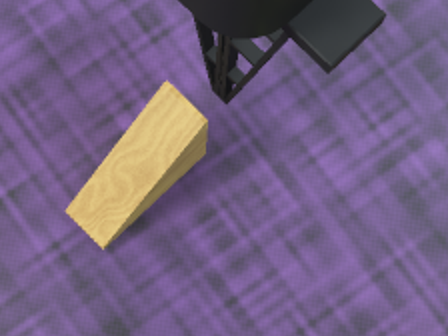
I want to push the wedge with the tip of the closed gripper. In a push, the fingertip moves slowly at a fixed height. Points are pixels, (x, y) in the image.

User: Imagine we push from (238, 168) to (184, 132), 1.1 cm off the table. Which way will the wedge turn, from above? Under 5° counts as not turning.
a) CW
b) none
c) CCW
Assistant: c
